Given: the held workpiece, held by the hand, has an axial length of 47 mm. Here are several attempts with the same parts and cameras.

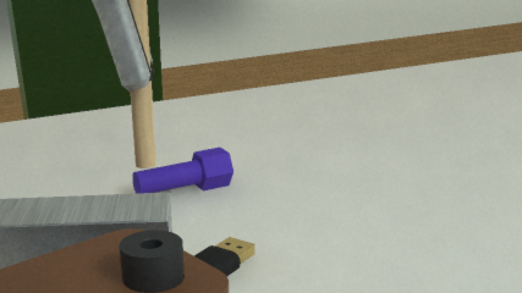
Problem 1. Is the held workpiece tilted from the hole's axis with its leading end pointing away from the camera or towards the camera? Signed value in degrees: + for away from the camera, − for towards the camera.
0

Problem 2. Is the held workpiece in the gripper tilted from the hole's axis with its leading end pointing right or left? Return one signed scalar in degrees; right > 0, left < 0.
0

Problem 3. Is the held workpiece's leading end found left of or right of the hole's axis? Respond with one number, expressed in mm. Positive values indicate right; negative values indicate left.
0.0
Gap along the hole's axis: 22.2 mm

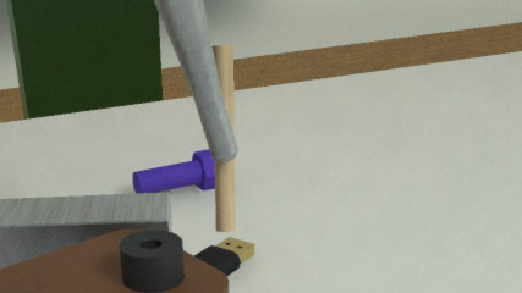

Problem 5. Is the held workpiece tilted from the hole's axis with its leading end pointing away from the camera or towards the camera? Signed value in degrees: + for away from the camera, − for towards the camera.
-14

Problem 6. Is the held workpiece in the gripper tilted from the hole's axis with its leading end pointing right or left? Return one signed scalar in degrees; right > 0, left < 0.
0

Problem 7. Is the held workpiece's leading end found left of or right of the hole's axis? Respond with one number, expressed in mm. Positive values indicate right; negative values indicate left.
20.5
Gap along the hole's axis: 1.5 mm

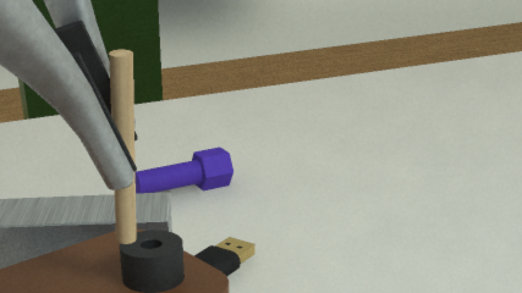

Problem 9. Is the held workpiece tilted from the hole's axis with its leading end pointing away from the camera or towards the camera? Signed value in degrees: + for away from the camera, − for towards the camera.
5

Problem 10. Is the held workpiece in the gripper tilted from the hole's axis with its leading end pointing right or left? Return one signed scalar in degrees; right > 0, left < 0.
-3

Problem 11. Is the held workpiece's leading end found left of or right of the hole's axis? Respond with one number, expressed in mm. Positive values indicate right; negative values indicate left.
-6.5
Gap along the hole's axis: 5.3 mm

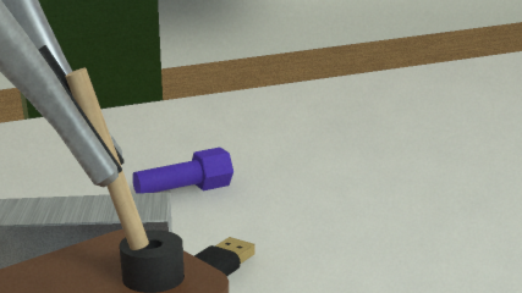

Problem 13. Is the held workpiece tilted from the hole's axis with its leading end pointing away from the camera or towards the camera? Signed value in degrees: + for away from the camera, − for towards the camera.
-3

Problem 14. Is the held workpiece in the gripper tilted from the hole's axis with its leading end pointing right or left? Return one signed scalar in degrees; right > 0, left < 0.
15

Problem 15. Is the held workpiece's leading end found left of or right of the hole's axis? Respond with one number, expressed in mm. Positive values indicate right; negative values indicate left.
-3.1
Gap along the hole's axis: 0.8 mm

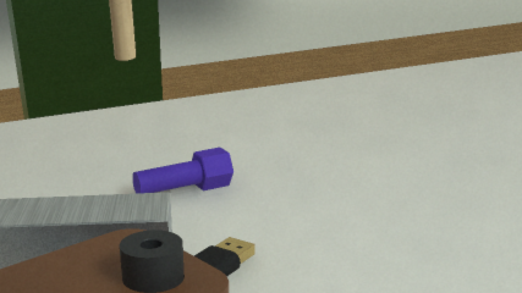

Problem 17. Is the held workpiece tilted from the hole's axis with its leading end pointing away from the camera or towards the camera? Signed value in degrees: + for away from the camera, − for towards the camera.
6

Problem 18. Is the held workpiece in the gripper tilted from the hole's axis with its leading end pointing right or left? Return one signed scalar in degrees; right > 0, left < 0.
1

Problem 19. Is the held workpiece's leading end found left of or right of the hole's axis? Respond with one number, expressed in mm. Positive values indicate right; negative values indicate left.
-3.2
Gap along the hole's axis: 46.9 mm

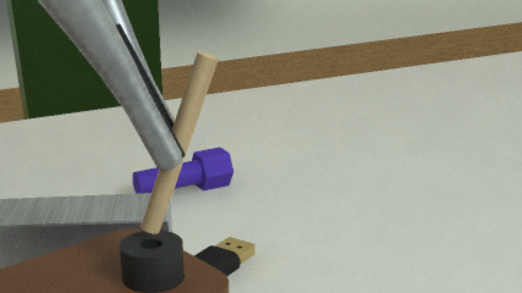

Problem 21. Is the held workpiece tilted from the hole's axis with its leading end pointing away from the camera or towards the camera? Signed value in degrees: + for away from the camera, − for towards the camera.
1

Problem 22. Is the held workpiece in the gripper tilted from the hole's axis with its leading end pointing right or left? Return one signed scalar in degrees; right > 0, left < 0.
-20
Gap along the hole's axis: 3.7 mm

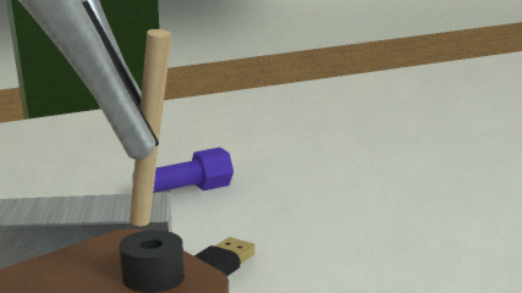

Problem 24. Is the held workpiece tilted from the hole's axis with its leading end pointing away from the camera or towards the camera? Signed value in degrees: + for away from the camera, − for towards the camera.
8

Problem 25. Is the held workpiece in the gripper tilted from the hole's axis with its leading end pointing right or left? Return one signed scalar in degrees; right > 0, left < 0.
-9

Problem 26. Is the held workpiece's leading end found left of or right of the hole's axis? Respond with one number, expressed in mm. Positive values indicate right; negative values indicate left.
-2.6
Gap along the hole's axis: 9.7 mm

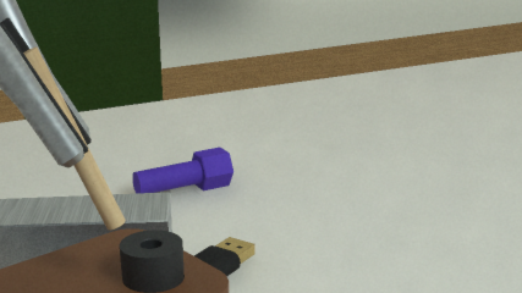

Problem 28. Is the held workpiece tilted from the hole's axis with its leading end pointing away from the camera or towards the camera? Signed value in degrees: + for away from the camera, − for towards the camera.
-2

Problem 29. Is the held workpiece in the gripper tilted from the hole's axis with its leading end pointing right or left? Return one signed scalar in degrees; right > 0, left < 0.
21

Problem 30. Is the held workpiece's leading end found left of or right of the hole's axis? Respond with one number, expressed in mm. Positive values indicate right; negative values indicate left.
-8.8
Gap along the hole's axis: 8.4 mm
